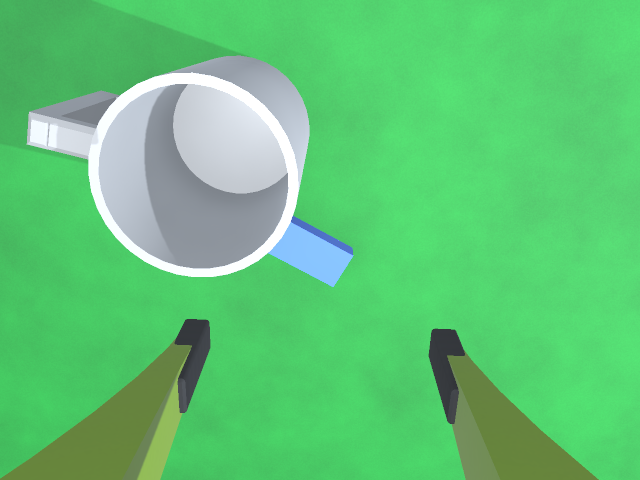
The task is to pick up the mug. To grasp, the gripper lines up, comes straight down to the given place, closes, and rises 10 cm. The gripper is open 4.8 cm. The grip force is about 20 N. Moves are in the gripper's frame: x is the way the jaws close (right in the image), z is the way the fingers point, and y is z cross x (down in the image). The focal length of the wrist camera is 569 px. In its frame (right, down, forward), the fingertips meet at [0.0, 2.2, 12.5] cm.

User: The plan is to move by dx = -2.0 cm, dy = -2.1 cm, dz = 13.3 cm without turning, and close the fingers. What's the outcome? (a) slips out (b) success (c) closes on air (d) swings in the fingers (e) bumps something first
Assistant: b

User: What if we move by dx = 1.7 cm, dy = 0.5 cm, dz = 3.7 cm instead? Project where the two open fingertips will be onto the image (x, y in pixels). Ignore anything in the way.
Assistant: [297, 286] and [466, 292]

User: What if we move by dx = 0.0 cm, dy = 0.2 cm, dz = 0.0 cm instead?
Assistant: [212, 342] and [429, 351]
